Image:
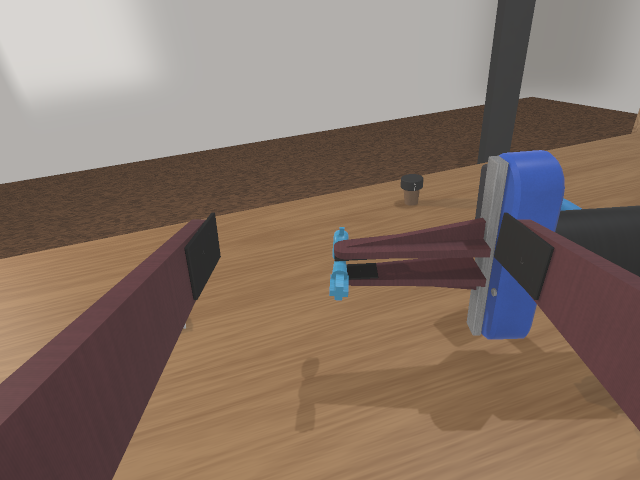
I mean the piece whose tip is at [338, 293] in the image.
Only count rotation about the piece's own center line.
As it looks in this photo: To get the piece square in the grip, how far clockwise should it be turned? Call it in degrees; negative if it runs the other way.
-8
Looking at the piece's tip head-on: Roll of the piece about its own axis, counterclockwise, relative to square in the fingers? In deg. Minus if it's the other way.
-8
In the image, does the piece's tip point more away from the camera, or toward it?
Toward
